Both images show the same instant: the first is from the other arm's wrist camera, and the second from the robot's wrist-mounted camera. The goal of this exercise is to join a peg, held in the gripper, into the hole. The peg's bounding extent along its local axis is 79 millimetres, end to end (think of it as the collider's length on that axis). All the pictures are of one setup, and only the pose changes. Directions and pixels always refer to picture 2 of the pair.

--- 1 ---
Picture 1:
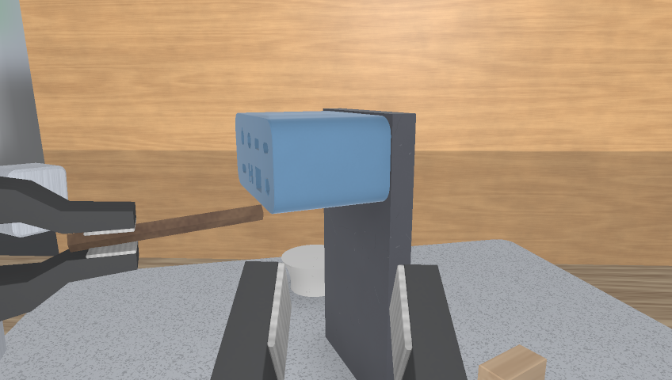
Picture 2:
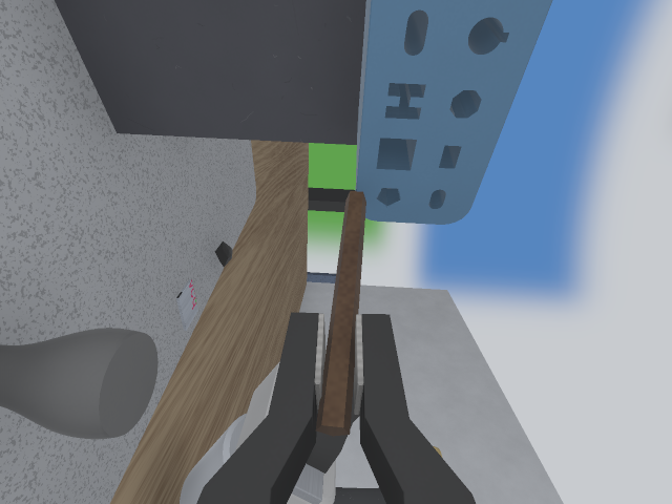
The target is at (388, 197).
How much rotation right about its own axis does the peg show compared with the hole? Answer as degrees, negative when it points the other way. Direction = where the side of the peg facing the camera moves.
-1.2
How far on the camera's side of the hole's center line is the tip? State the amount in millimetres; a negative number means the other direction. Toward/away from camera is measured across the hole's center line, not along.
+2
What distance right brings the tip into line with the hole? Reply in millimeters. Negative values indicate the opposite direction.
+12
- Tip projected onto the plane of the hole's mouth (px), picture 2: (356, 193)

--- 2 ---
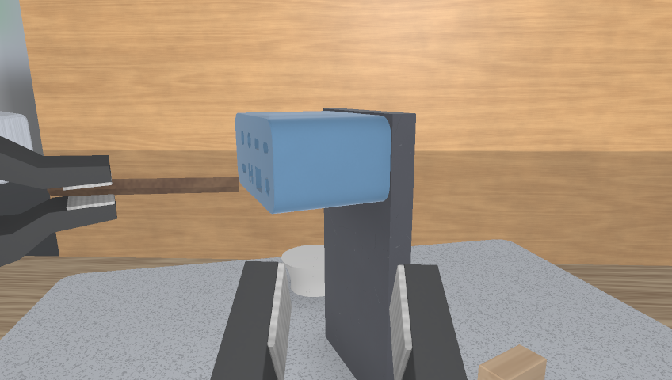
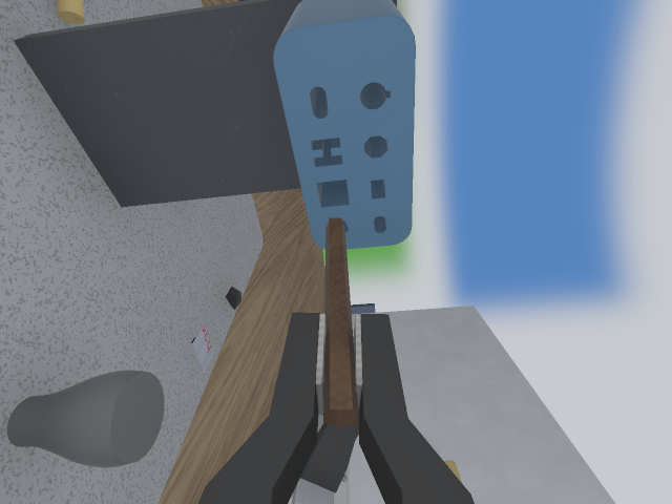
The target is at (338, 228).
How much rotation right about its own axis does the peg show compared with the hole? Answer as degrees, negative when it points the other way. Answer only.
+7.3
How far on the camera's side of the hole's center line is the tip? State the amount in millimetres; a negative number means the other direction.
+11
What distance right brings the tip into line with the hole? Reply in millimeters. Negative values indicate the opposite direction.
+1
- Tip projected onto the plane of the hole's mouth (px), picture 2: (335, 207)

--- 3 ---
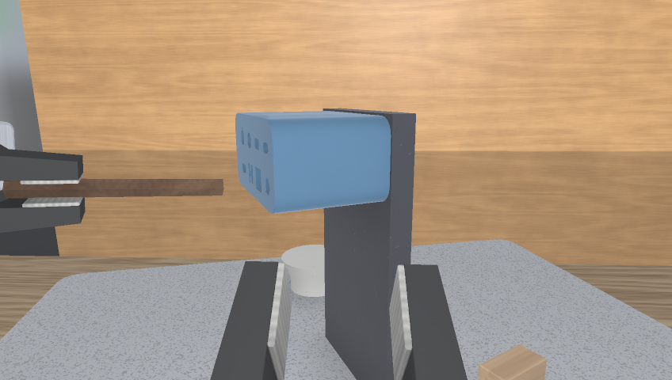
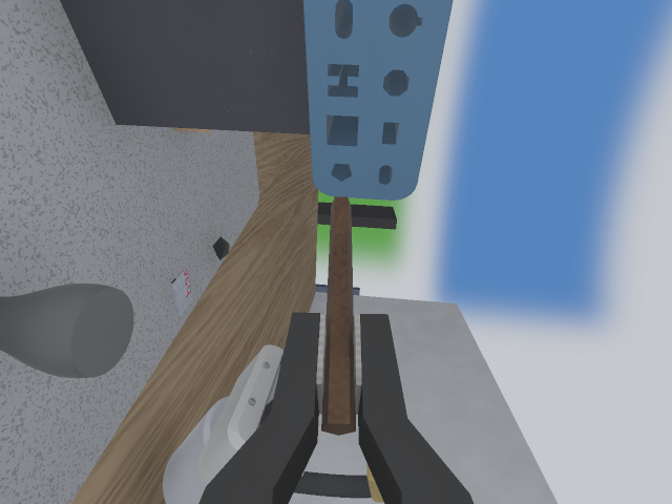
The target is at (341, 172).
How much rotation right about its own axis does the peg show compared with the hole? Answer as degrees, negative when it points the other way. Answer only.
0.0
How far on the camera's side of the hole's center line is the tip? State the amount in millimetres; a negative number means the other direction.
0
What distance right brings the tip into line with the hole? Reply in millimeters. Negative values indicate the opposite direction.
-2
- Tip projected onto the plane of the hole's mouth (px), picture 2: (345, 173)
